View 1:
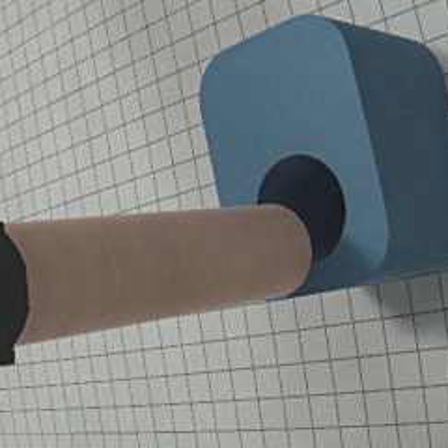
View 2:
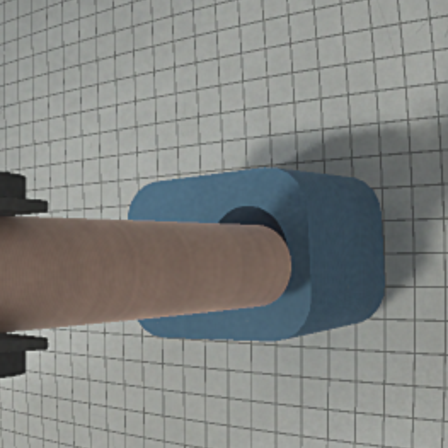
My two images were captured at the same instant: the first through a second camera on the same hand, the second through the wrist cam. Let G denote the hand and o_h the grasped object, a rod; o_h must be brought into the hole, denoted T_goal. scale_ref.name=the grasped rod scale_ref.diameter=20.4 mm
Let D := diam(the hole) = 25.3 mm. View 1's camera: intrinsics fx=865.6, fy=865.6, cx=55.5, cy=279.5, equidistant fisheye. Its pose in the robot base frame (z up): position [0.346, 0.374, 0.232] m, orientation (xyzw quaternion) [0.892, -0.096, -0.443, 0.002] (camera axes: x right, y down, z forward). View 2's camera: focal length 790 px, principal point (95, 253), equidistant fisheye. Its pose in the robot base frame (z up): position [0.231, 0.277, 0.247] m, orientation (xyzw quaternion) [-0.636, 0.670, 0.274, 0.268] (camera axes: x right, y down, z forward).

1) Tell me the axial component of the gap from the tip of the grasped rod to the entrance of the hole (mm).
8 mm

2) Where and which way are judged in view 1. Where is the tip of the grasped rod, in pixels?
(273, 250)

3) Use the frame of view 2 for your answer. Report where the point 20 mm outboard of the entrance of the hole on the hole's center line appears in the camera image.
(201, 255)

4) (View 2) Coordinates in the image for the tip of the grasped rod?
(256, 265)

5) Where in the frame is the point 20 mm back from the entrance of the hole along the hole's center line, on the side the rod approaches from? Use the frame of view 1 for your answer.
(243, 213)

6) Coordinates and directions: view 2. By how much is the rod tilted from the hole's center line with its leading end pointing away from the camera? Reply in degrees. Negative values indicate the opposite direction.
1

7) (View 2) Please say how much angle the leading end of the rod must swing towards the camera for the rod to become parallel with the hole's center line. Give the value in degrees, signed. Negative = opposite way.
1

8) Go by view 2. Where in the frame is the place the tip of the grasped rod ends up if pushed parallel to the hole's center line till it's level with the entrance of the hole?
(273, 264)

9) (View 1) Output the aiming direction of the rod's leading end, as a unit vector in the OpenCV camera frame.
[0.78, -0.10, 0.62]

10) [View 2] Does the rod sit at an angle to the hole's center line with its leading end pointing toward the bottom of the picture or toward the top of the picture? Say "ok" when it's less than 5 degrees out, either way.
ok

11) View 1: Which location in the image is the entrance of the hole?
(299, 210)

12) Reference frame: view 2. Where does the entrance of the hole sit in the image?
(247, 253)

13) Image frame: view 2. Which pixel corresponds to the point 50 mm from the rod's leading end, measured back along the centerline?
(122, 270)

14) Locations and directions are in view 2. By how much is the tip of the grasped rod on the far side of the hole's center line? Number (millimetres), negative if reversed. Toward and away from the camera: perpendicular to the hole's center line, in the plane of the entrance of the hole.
-8

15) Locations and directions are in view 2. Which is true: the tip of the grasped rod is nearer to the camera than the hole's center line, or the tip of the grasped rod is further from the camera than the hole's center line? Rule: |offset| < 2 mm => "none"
Nearer

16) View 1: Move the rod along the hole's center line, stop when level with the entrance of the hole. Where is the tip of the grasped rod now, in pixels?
(295, 248)

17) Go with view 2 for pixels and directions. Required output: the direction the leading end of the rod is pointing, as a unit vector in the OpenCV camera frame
[0.70, -0.01, 0.72]

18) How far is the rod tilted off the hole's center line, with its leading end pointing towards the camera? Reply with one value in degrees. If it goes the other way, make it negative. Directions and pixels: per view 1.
-1

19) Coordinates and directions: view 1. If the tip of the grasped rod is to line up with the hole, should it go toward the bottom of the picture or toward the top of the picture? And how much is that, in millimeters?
Up, 8 mm
